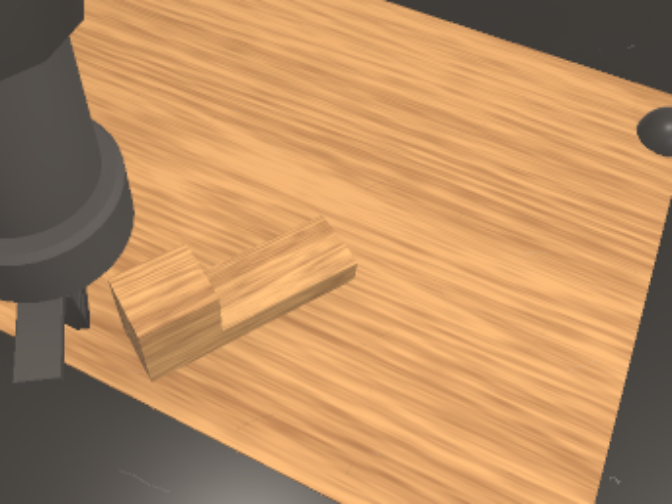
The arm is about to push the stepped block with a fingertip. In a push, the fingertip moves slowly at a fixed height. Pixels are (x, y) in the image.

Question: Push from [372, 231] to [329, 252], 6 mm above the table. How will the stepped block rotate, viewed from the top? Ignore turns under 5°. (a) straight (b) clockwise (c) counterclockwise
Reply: a
